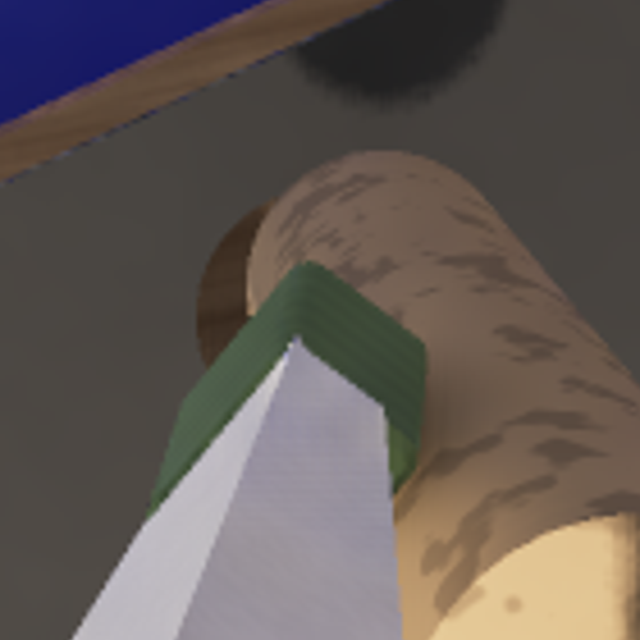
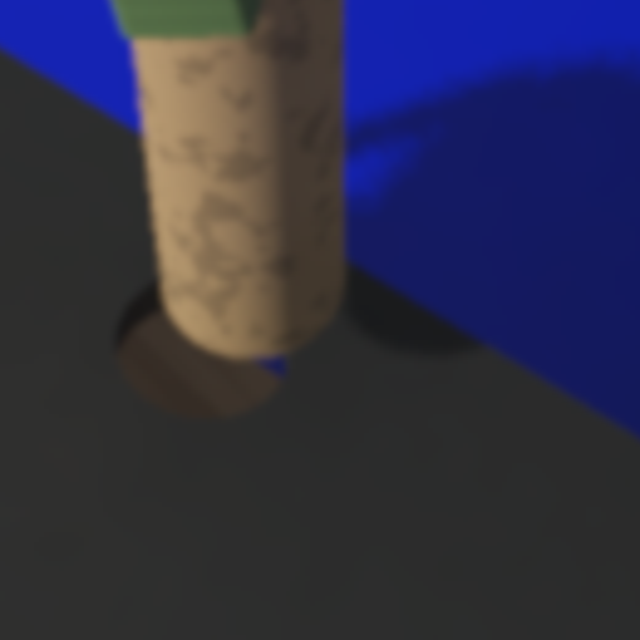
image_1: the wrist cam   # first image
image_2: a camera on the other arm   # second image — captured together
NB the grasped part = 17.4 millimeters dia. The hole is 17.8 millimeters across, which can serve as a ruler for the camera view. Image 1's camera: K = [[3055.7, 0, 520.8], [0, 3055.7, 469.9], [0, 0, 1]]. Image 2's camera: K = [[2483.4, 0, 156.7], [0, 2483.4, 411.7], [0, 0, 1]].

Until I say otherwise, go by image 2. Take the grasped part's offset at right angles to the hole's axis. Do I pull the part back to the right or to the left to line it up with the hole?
left
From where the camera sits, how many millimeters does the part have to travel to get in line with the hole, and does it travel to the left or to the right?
4.2 mm, to the left
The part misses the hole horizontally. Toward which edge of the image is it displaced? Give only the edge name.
right
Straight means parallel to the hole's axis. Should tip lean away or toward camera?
toward
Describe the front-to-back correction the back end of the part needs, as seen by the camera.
Leaning away from the camera
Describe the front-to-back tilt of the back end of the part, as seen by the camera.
Leaning toward the camera
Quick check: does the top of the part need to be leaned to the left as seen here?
No.
